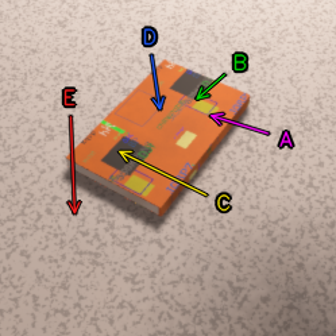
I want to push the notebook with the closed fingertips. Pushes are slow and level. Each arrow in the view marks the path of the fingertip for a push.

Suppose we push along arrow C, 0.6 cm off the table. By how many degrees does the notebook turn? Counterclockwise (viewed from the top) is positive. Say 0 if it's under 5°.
-38
